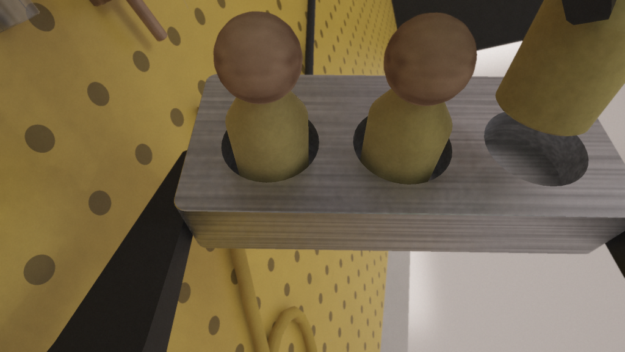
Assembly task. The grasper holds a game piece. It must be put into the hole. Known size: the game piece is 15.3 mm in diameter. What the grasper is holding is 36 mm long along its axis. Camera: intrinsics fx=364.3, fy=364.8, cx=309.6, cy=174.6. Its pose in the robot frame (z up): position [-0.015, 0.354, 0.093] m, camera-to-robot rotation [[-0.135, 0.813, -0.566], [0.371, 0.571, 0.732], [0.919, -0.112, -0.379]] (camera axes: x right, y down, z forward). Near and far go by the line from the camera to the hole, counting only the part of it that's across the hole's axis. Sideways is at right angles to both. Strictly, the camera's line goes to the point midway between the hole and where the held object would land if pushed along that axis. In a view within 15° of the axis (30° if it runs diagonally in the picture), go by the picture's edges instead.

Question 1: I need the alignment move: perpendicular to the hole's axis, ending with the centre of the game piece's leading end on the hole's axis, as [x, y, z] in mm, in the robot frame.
[-2.4, 1.9, 4.8]
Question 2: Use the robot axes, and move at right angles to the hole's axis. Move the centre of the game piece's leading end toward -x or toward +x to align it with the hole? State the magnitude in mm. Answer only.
2.4 mm -x
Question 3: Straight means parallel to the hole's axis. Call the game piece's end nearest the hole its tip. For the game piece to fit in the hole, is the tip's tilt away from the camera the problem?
No
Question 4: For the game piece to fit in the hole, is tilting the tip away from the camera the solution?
Yes
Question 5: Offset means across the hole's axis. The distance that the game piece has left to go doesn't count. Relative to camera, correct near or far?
Far
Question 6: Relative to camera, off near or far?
Near
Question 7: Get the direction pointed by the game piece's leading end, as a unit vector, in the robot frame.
[0.21, 0.87, -0.44]
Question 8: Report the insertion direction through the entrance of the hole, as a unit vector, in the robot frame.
[0.00, 0.93, -0.37]
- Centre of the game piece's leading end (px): [539, 110]
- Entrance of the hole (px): [534, 145]
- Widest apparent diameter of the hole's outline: 109 px
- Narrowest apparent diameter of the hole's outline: 68 px
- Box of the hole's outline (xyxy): [484, 110, 588, 186]
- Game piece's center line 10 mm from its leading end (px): [575, 55]
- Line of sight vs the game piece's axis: 66°
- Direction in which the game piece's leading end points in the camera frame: [-0.11, 0.72, 0.68]
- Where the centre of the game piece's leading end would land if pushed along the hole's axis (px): [510, 151]
